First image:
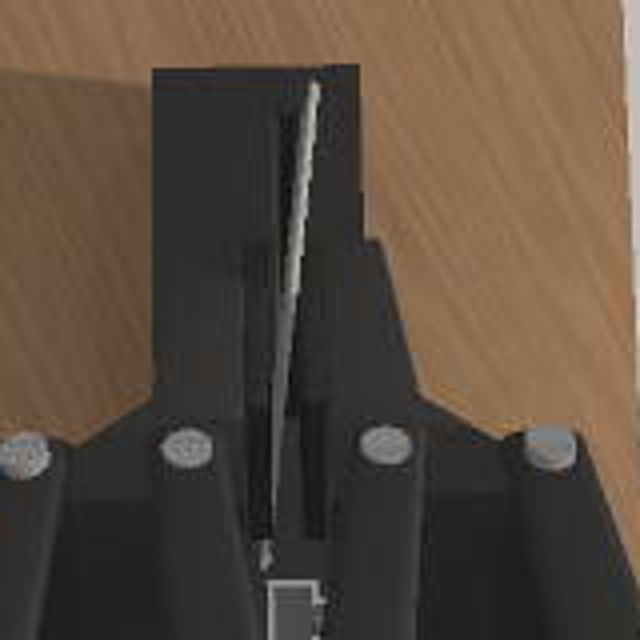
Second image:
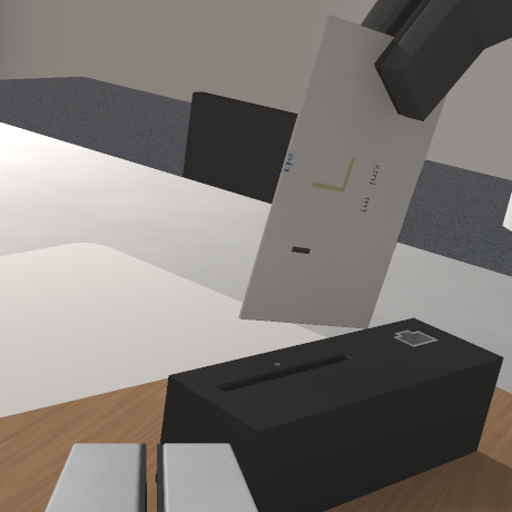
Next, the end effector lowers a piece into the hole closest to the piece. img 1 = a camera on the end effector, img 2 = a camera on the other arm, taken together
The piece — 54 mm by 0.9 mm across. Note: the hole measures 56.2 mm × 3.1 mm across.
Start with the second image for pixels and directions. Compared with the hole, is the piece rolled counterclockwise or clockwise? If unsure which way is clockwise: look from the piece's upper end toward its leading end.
clockwise
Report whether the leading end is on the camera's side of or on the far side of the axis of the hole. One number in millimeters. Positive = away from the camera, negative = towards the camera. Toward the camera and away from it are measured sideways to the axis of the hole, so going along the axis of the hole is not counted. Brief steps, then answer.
Leading end at (306, 323), hole at (288, 371)
Gap along the axis ≈ 15.5 mm
Pushed straight in, it lands at (297, 369)
Its miss has a component of 3.8 px away from the camera
Scale that way ≈ 1.25 px/mm
Offset = 3.8 / 1.25 = 3.0 mm
Answer: 3.0
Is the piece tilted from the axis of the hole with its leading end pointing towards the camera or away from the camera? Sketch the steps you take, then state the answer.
If it were straight, the piece would be seen about 70° from end-on
It's seen about 77° from end-on
Its upper end leans 77 - 70 = 7° away from the camera, so its leading end points towards the camera
Answer: towards
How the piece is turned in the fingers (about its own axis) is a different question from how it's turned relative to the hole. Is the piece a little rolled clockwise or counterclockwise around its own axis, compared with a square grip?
clockwise
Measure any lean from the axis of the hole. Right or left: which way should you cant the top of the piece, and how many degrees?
Left, 7 degrees
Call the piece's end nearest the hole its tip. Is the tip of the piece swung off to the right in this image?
No.
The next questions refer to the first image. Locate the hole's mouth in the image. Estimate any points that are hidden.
(287, 263)
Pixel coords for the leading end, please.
(287, 276)
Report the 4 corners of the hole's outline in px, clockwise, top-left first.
(276, 113), (293, 113), (298, 416), (281, 416)
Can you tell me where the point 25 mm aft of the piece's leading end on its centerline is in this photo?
(287, 287)
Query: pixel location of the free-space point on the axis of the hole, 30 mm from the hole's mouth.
(288, 241)
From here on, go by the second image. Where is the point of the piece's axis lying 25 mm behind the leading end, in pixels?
(330, 246)
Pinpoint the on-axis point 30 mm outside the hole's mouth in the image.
(305, 281)
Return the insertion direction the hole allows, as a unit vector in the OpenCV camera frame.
[-0.11, 0.90, 0.42]
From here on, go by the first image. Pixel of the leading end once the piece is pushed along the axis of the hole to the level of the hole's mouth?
(287, 285)
